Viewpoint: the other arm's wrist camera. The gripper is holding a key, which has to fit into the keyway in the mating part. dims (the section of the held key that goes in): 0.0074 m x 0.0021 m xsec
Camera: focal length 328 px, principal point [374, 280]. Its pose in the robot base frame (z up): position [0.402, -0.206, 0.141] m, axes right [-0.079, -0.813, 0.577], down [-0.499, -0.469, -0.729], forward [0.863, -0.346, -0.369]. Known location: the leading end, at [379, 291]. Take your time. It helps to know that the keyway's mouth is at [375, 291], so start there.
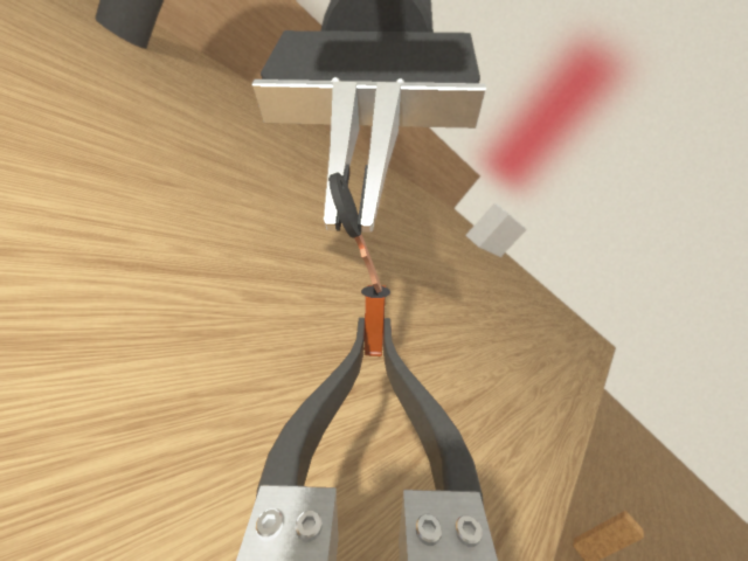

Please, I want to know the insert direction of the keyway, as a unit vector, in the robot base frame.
[-0.11, -0.55, -0.83]
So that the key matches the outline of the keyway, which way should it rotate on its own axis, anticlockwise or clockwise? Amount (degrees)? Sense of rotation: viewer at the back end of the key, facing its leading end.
Can't tell exactly from this view: somewhere between 27.0° clockwise and 5.0° anticlockwise. A closer look or another angle would help.
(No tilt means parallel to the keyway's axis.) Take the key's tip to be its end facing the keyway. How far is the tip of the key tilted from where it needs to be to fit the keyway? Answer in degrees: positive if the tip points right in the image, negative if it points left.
+21.2°
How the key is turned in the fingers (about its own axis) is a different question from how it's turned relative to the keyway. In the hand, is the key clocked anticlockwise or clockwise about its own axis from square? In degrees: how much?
Can't tell exactly from this view: probably between 17.0° clockwise and 16.0° anticlockwise. A closer look or another angle would help.
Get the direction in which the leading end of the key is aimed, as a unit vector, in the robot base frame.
[-0.12, -0.81, -0.57]
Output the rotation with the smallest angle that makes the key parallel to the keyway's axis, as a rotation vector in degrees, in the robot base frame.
[21, -2, -1]
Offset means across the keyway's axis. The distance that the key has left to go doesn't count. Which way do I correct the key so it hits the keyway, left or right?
left
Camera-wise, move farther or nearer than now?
Farther
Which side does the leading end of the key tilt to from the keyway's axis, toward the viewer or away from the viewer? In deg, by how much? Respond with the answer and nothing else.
away, 1.4°
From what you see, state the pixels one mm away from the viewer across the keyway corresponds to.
1.0
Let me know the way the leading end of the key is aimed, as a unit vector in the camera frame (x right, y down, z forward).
[0.34, 0.86, 0.39]
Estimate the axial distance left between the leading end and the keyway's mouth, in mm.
2.0 mm
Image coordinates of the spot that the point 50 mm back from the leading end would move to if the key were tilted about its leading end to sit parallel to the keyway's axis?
[383, 170]
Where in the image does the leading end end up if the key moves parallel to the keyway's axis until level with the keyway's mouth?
[379, 295]
